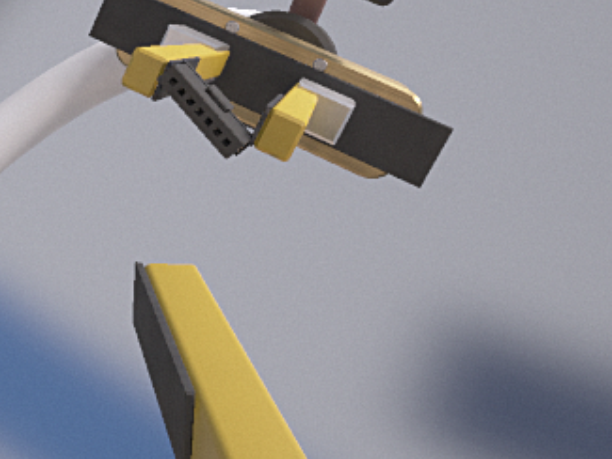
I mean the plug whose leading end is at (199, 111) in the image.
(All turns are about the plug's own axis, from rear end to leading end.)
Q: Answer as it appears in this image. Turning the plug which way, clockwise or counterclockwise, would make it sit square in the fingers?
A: Counterclockwise
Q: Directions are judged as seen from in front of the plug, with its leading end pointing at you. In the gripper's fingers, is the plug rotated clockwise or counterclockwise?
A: Clockwise
